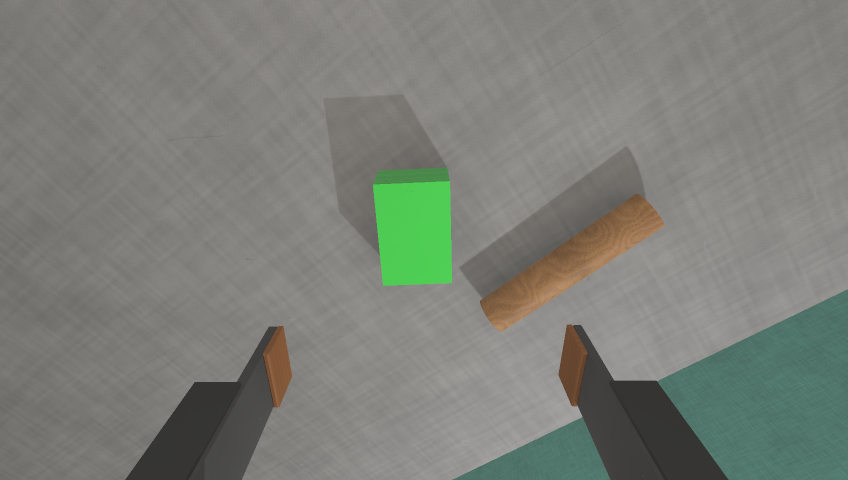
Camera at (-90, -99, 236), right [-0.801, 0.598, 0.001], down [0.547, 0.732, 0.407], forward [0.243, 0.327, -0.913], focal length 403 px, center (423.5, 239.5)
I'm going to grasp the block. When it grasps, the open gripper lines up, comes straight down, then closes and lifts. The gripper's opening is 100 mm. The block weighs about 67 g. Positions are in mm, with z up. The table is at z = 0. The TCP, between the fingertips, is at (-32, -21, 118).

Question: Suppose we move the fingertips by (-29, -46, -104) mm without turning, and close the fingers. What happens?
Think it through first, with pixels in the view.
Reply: Open fingertips: (324, 146) and (507, 145)
Their height above the table: 14 mm
Way in: clear.
Between the pads: nothing. They close 4 mm to the side of it.
Answer: The fingers miss it, and close on air.

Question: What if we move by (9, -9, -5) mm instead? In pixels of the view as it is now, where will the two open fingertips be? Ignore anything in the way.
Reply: (257, 338) and (524, 337)

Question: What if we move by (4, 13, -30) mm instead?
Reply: (324, 329) and (547, 328)

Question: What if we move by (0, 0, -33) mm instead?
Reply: (311, 302) and (538, 301)

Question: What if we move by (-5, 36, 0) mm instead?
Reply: (361, 404) and (616, 403)
